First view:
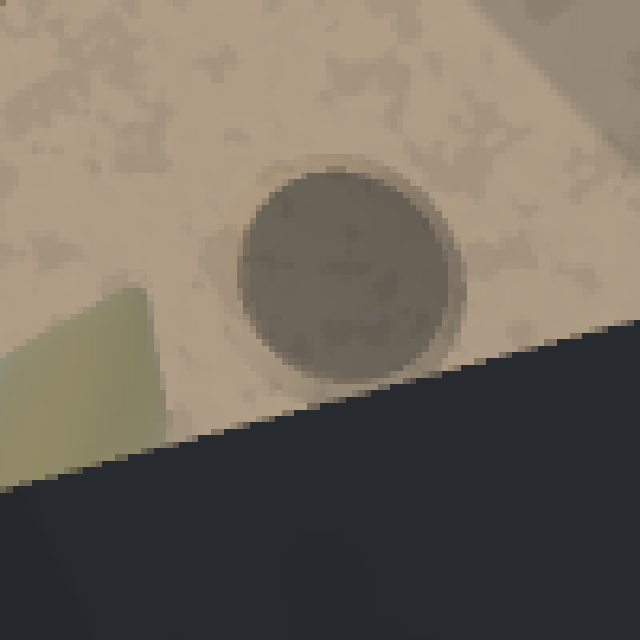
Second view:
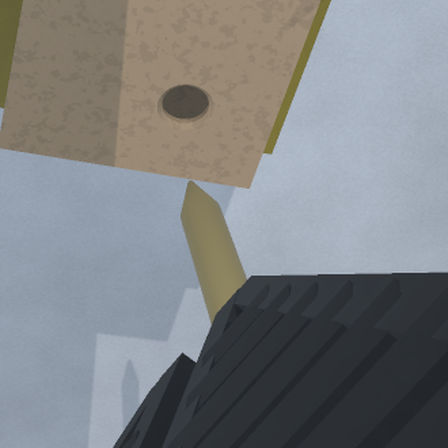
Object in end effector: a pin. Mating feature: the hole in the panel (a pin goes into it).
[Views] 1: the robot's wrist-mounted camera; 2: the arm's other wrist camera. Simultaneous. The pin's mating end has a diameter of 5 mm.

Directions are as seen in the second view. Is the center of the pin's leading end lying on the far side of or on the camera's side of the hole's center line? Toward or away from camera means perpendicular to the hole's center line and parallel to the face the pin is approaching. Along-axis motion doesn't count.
Far side
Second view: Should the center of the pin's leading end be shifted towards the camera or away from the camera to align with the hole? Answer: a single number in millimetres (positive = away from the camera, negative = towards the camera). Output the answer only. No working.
-3.4
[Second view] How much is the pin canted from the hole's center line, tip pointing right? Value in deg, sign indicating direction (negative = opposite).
-8
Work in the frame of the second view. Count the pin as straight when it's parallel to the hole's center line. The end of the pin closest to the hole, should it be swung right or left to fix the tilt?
It should be swung right.
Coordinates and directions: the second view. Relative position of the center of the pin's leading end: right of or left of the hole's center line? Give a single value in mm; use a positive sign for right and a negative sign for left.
0.3
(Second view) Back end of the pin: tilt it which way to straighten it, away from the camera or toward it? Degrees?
Away from the camera, 11°
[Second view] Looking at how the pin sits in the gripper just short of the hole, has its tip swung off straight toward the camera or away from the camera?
Its tip has swung 11° away from the camera.
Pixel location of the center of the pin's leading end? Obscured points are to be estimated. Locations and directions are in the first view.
(135, 296)
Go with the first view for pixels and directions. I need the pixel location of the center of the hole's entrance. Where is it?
(337, 282)
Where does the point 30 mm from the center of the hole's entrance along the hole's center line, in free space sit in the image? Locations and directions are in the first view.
(38, 547)
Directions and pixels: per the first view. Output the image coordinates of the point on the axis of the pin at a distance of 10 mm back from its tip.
(53, 468)
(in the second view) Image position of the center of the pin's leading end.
(190, 183)
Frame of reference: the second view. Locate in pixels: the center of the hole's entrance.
(185, 107)
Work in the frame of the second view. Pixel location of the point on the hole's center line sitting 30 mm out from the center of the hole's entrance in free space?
(191, 272)
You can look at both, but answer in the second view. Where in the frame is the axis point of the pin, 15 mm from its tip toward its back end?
(212, 249)
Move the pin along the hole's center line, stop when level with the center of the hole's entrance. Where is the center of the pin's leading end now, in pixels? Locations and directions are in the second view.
(188, 126)
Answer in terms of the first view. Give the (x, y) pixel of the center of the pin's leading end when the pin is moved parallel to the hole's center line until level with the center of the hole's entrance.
(241, 215)
